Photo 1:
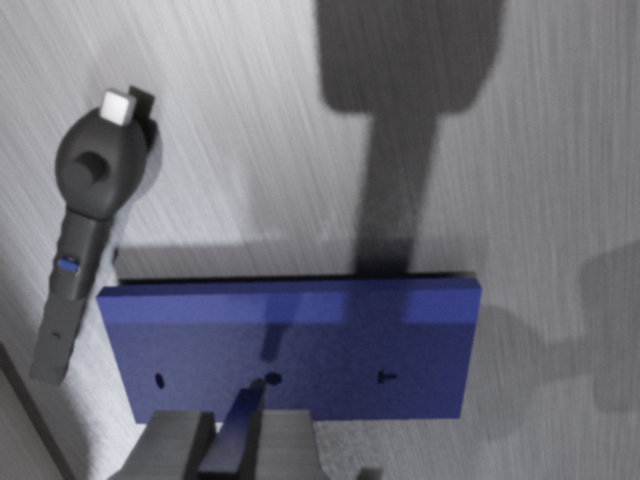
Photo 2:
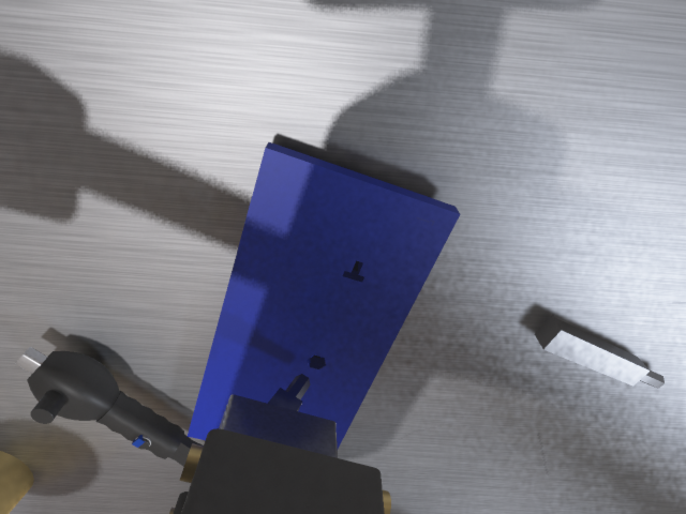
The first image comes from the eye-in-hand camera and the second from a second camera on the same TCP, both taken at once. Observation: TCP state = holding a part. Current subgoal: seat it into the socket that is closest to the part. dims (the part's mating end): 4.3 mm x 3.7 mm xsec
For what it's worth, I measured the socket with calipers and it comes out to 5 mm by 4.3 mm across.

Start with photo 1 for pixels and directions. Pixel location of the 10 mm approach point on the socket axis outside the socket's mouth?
(269, 410)
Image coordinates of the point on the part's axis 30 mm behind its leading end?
(230, 457)
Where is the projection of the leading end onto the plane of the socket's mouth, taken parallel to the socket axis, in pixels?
(261, 372)
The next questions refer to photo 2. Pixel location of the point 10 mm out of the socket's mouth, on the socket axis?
(314, 391)
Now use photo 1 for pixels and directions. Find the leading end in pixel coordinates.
(259, 385)
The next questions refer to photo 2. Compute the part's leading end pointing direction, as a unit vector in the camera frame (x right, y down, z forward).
[0.35, -0.37, 0.86]
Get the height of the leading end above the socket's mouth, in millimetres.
4.3 mm
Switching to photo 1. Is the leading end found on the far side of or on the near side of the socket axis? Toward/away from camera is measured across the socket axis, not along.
Near side
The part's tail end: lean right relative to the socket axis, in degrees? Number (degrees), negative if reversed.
-5.6
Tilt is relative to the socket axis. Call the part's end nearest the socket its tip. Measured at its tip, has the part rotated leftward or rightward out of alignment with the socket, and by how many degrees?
Rightward, 5.6°
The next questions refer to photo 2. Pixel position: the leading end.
(303, 380)
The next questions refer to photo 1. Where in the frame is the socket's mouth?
(273, 378)
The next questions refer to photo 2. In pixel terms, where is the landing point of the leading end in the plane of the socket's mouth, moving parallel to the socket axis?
(304, 368)
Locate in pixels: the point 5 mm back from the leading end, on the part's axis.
(294, 392)
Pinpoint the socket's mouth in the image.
(316, 362)
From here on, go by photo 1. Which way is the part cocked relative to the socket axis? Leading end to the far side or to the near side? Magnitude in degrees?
Far side, 20.7 degrees
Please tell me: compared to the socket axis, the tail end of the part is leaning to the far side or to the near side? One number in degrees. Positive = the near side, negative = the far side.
20.7
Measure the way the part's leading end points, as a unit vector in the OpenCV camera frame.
[0.04, -0.13, 0.99]
